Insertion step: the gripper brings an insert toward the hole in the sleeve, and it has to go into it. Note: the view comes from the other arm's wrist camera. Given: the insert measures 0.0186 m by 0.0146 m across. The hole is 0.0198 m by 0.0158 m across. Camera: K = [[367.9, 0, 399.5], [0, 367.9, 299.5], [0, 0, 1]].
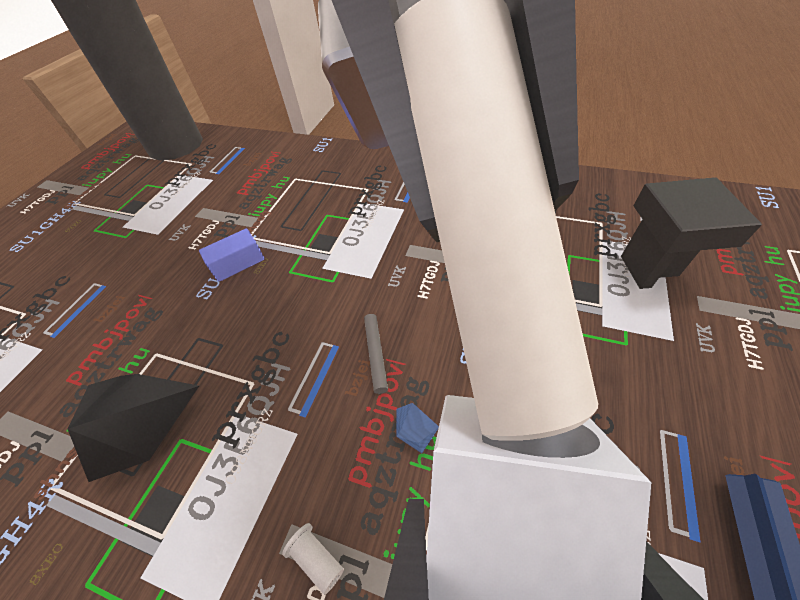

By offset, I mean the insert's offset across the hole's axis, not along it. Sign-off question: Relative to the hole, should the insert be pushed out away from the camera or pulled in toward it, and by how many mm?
Out away from the camera, 2.2 mm
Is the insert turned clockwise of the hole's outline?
Yes.
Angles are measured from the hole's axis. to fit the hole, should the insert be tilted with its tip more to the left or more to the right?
left
